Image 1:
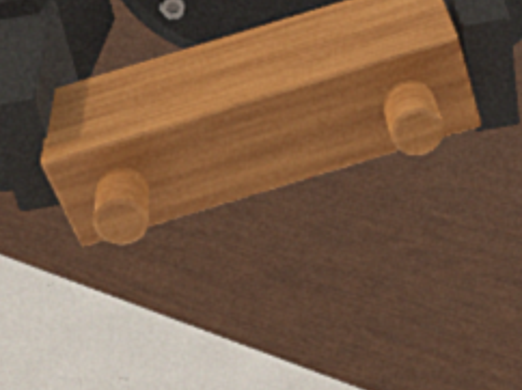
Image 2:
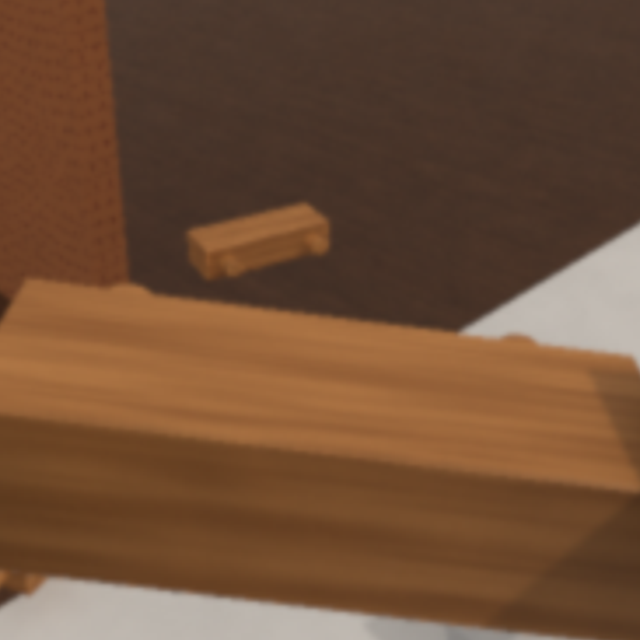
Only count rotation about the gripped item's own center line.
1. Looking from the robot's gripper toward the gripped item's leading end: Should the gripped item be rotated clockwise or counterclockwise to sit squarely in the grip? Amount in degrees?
counterclockwise, 8°
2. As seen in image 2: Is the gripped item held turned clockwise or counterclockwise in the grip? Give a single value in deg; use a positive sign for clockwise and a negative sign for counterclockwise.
8
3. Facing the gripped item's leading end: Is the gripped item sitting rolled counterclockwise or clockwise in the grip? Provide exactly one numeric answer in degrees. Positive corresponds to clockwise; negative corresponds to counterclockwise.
-8
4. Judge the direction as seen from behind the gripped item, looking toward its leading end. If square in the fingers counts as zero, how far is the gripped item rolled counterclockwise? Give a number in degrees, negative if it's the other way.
-8
